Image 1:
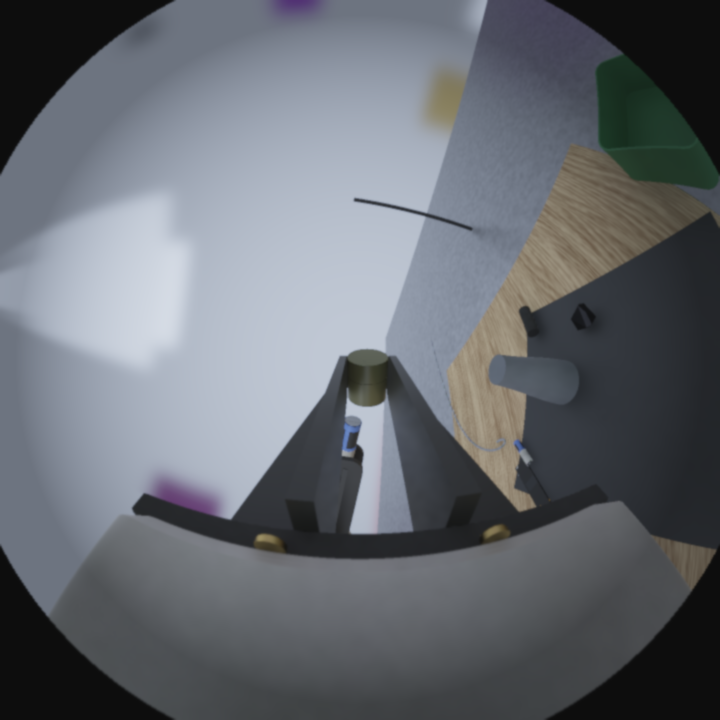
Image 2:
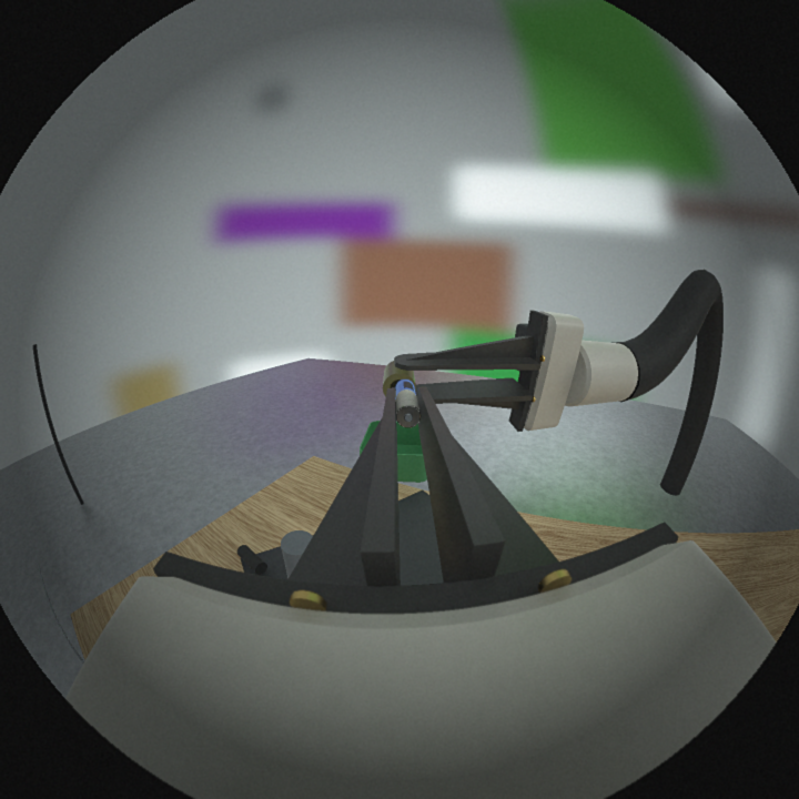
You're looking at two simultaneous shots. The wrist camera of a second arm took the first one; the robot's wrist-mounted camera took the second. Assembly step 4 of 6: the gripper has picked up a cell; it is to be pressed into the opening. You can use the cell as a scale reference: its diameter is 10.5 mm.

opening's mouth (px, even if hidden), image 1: [367, 396]
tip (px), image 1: [353, 420]
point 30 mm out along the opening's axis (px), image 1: [366, 436]
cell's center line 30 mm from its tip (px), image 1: [345, 455]
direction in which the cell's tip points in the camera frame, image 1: [0.18, -0.89, -0.42]
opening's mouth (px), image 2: [399, 388]
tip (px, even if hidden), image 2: [404, 388]
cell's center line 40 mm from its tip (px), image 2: [408, 413]
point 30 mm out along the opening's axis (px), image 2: [399, 413]
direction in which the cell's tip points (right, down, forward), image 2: [-0.02, -0.31, 0.95]
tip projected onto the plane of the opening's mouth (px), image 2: [404, 377]
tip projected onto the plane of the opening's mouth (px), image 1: [352, 399]
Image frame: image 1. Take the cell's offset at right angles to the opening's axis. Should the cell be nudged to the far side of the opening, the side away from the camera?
Yes
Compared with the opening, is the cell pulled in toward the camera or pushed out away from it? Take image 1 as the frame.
Pulled in
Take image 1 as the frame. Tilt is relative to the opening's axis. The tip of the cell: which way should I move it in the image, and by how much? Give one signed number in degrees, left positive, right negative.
10°
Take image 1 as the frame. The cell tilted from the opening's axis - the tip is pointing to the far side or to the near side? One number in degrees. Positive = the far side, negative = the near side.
0
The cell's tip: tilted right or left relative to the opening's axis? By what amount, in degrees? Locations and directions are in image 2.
left, 1°
